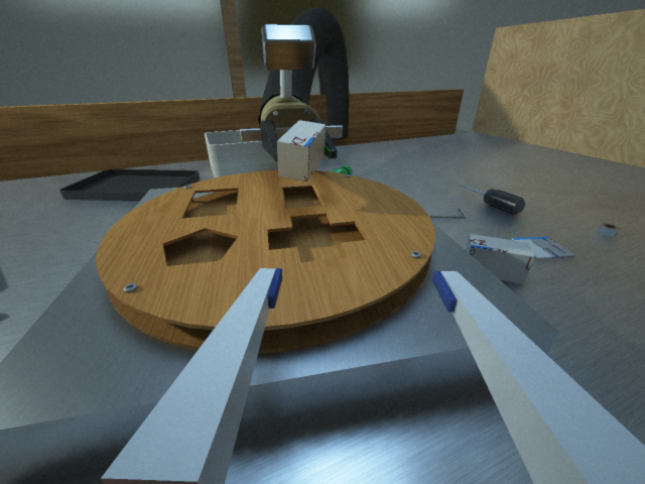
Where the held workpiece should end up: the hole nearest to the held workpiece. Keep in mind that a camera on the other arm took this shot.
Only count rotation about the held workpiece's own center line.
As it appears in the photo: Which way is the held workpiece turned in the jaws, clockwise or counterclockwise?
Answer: Clockwise
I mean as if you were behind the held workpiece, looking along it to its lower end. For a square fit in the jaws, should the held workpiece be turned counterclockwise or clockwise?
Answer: Counterclockwise
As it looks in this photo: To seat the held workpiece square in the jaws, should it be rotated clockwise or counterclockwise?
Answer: Counterclockwise
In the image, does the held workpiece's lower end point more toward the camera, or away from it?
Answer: Away
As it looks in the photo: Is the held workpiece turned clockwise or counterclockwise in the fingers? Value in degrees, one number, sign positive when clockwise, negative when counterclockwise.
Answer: 27
